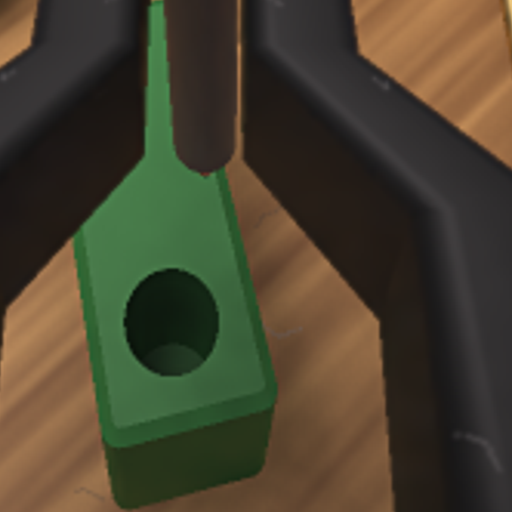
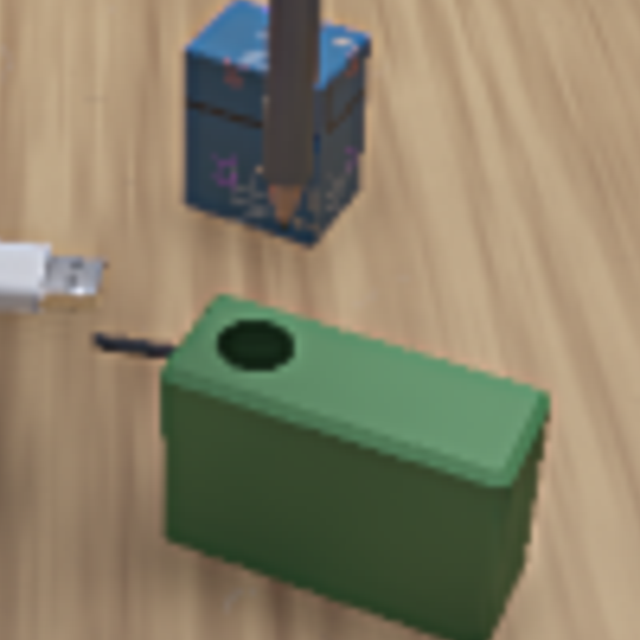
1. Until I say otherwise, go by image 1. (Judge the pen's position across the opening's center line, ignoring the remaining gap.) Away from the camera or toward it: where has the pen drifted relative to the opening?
Away from it
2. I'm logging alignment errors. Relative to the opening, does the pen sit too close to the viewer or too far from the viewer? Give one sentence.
It sits too far from the viewer.
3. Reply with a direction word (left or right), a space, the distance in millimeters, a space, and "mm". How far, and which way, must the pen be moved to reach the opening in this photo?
left 4.7 mm
